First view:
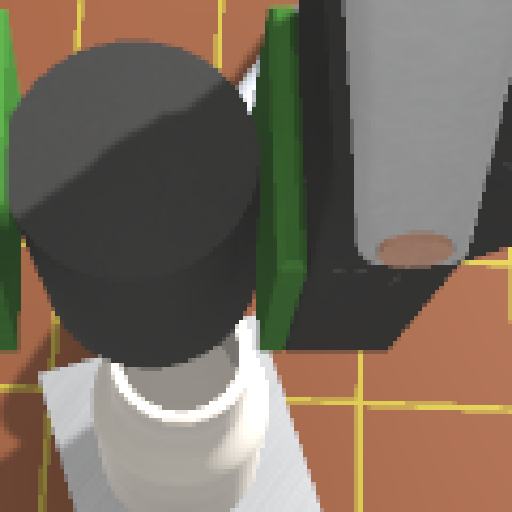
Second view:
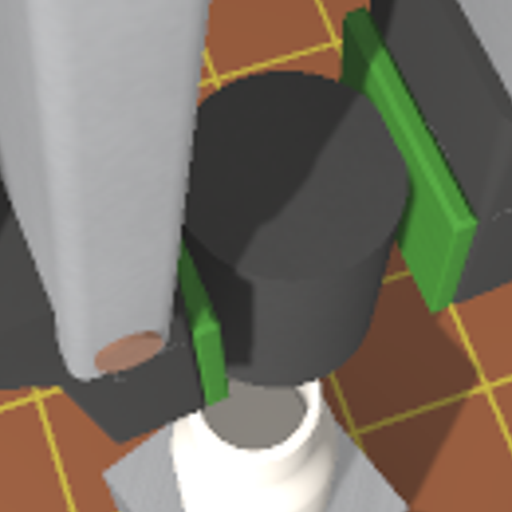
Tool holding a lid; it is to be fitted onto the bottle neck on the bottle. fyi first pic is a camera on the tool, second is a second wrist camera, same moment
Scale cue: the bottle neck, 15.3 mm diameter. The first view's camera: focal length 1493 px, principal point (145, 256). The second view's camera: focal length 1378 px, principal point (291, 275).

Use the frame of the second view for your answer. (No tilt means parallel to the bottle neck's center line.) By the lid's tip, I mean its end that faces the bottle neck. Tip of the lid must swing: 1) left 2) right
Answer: 2
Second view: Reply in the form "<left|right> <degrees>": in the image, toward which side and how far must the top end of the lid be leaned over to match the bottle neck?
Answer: left 2
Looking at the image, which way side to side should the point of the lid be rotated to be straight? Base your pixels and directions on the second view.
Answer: Right
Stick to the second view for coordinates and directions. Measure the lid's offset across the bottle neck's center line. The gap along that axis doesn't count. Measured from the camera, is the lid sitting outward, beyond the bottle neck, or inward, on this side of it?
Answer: Outward
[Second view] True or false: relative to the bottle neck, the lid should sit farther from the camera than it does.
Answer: False
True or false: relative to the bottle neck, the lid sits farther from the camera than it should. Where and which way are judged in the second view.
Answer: True
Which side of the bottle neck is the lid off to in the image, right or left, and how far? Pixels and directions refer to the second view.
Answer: Right, 2 mm
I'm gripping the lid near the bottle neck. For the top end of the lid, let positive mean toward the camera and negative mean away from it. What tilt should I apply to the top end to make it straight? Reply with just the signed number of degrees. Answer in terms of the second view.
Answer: 2
